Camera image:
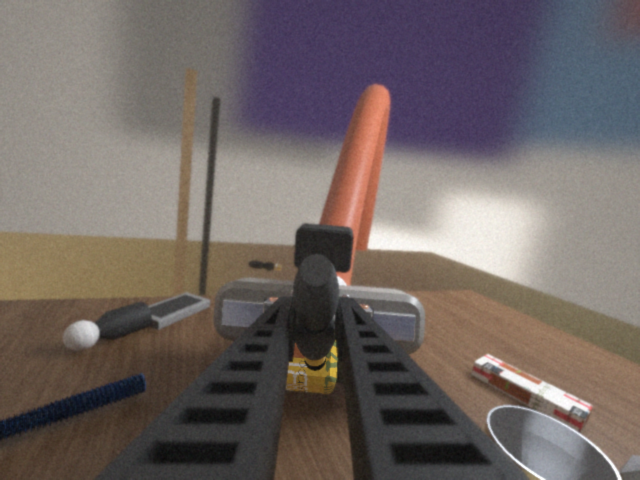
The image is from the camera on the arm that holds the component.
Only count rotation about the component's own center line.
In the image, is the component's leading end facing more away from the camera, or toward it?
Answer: Away

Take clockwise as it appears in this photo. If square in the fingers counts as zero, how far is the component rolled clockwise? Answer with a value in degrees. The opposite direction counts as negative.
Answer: 3
